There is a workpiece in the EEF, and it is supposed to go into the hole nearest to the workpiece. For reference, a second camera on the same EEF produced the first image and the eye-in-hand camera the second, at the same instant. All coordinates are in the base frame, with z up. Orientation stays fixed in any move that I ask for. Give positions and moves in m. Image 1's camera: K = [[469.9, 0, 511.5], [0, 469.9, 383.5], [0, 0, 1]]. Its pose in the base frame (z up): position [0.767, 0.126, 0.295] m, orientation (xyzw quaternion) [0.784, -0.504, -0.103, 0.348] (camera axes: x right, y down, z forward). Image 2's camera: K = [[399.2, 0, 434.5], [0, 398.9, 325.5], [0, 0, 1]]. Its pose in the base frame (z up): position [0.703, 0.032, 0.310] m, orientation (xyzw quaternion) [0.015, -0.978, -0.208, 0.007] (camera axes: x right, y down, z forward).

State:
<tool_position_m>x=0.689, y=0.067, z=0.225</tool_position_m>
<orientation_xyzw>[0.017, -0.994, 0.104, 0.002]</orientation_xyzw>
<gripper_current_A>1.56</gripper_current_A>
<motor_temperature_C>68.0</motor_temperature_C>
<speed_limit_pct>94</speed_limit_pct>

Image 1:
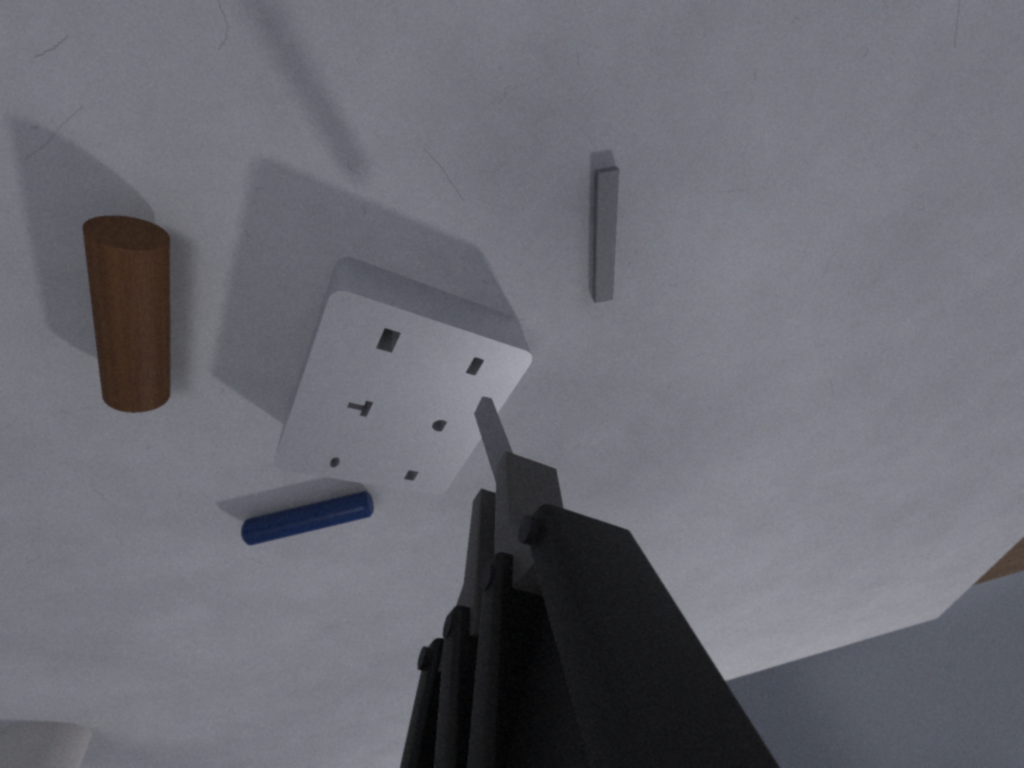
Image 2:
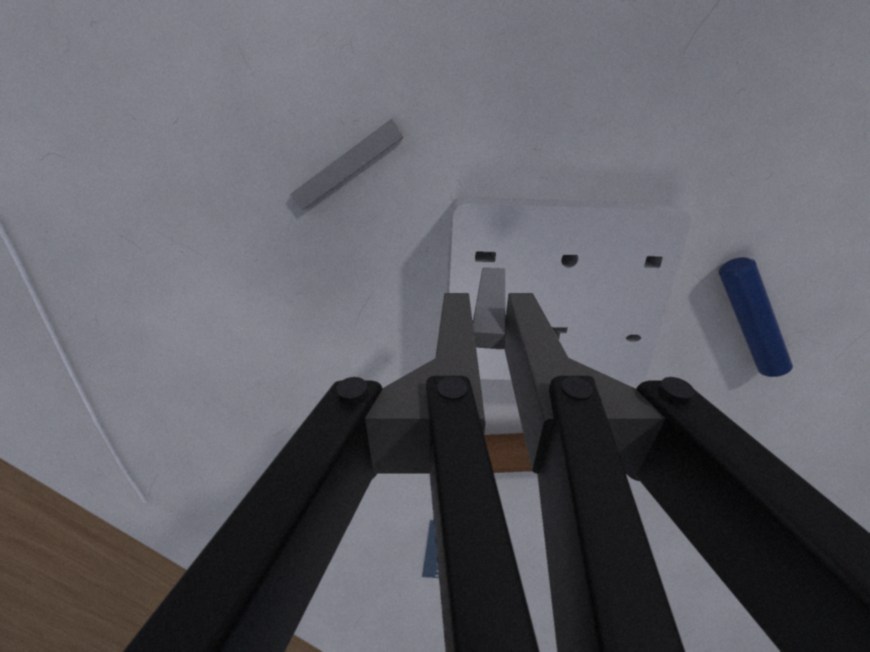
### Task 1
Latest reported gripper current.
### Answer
1.56 A

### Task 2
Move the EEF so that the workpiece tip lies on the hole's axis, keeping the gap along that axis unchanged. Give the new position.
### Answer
x=0.689, y=0.067, z=0.225

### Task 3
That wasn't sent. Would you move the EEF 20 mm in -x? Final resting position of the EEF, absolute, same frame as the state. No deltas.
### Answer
x=0.669, y=0.067, z=0.225
